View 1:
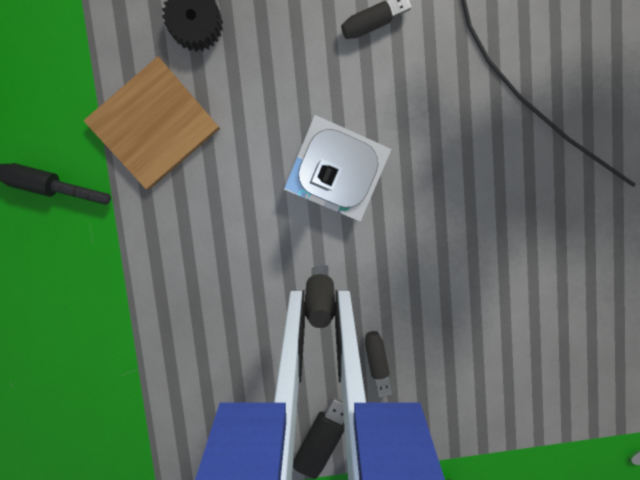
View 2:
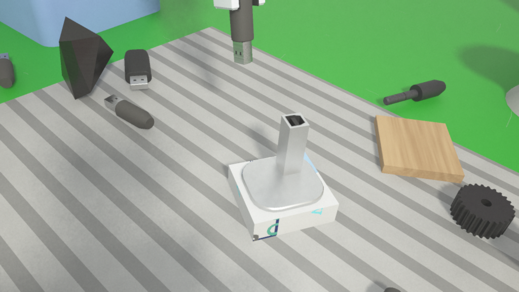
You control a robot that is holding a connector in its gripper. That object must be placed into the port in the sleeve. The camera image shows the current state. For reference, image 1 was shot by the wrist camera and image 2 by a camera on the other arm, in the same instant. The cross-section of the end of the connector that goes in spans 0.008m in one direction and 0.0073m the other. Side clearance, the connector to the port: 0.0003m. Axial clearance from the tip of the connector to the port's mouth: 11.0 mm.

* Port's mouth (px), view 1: (327, 174)
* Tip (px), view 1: (320, 273)
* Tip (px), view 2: (244, 62)
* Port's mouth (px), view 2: (295, 120)
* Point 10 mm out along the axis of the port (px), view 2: (298, 103)
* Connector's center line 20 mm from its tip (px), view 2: (241, 24)
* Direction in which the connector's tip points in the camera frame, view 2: [0.05, 0.89, 0.45]
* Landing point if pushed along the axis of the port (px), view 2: (243, 80)
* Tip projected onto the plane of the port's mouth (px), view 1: (318, 268)
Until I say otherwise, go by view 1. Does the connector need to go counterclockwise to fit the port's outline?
No
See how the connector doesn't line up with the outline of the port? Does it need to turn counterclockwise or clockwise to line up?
clockwise
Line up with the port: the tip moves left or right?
Right
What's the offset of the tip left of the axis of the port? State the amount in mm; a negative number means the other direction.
4.2
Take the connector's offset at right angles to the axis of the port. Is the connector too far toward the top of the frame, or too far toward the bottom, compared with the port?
Too far toward the bottom
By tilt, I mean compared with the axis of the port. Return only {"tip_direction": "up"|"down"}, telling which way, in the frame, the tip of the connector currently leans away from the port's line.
{"tip_direction": "up"}
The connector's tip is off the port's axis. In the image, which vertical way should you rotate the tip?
Down
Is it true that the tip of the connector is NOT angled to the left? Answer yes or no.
yes
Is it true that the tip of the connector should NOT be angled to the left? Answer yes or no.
no
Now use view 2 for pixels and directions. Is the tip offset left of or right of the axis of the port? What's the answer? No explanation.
Left
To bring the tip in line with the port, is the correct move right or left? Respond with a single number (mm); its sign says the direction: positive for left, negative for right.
-29.2
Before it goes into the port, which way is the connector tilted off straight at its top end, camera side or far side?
Far side
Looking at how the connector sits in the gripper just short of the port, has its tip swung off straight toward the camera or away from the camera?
Its tip has swung 13° toward the camera.
